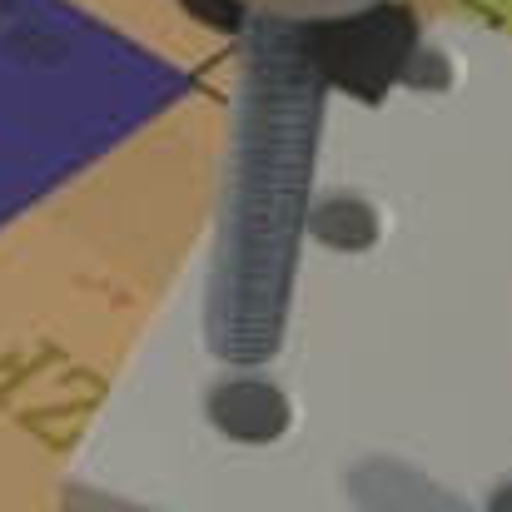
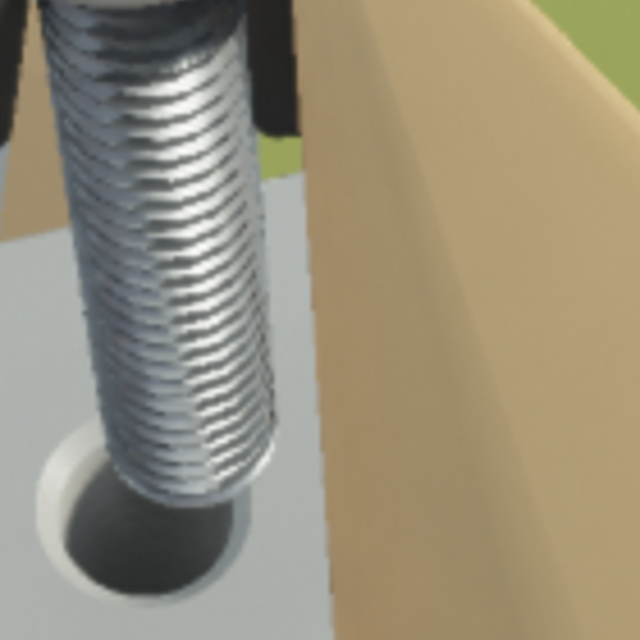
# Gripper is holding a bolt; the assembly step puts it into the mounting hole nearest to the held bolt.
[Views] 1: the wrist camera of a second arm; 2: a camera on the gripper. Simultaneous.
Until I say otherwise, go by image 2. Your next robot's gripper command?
Shift the bolt 4 mm to the left and 1 mm away from the viewer. Then push it straight in.
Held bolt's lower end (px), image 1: [241, 337]
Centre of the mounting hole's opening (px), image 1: [252, 404]
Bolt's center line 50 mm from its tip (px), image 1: [283, 67]
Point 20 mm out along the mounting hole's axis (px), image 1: [268, 314]
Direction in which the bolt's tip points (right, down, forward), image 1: [-0.04, 0.66, 0.75]
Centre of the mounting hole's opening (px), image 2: [143, 505]
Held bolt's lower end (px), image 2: [190, 430]
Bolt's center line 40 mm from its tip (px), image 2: [154, 104]
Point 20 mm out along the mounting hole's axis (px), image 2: [124, 364]
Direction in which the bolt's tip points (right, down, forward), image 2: [0.10, 0.66, 0.74]
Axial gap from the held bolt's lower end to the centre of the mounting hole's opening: 12 mm
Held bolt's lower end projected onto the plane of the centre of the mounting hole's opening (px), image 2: [199, 510]
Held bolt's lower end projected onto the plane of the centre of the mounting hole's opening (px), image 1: [232, 389]
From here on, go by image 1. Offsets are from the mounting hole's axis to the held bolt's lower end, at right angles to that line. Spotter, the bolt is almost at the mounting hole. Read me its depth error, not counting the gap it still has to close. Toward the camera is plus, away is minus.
-2 mm
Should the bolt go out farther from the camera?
No
